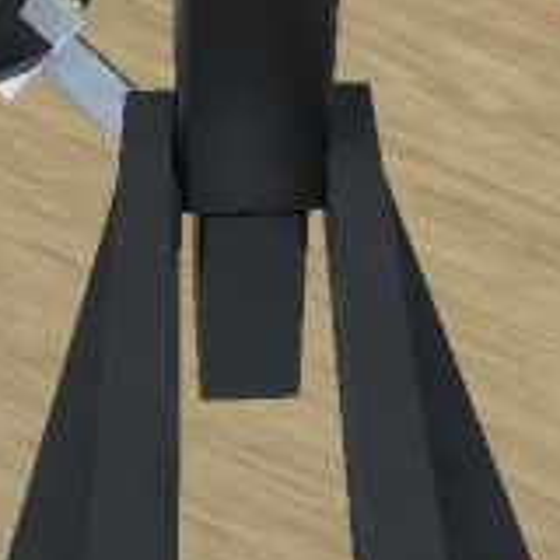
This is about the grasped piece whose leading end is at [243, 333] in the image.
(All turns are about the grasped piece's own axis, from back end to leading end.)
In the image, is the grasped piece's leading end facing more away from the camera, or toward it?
Away
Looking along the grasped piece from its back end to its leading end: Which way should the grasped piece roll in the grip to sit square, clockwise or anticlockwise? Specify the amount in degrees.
Clockwise, 3 deg
